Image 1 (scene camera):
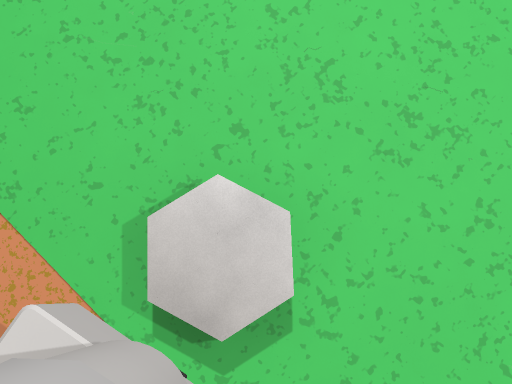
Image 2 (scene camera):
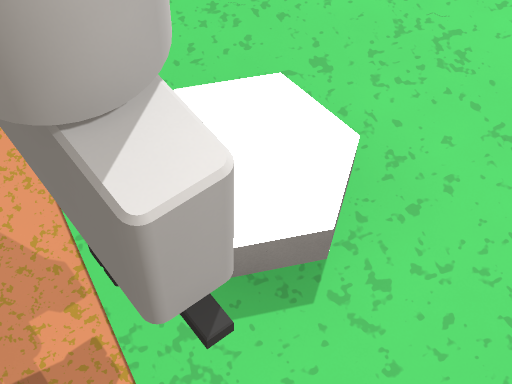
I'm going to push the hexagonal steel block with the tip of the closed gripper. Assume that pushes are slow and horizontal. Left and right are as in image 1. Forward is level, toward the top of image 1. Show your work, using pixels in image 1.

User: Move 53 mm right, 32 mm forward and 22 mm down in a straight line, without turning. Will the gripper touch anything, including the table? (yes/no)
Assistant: Path of the gripper's tip: (167, 376) to (273, 308)
Height above the table: 28 mm to 6 mm
After 25 mm, a finger hits the hexagonal steel block at (201, 330).
Answer: yes
